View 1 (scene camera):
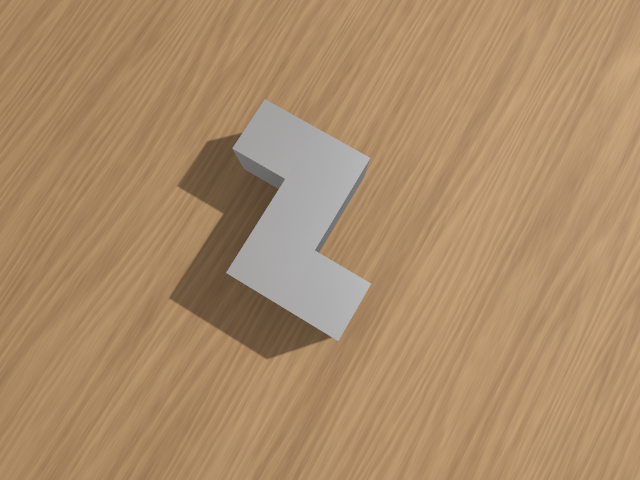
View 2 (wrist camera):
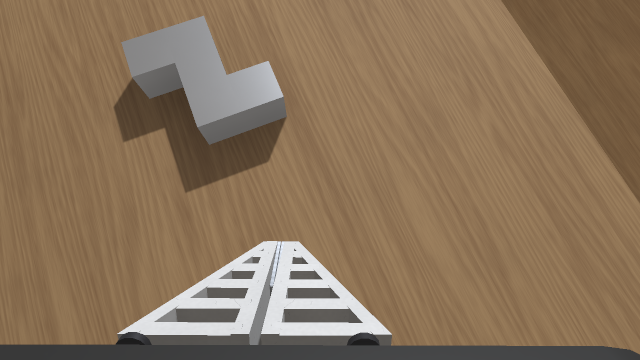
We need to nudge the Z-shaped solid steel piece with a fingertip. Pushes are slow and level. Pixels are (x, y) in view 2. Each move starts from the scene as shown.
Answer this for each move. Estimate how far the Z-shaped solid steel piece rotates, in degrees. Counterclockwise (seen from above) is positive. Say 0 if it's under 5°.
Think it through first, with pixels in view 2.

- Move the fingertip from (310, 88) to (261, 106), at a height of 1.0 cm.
Center of mass: (206, 80)
Looking along the push, its line passes 2.9 cm left of the center of mass.
Pushing on the left turns it clockwise.
Answer: -20

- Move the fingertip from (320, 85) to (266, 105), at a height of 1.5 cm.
Center of mass: (206, 80)
Looking along the push, its line passes 3.3 cm left of the center of mass.
Pushing on the left turns it clockwise.
Answer: -15

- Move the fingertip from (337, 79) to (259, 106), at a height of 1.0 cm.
Center of mass: (206, 80)
Looking along the push, its line passes 2.9 cm left of the center of mass.
Pushing on the left turns it clockwise.
Answer: -21
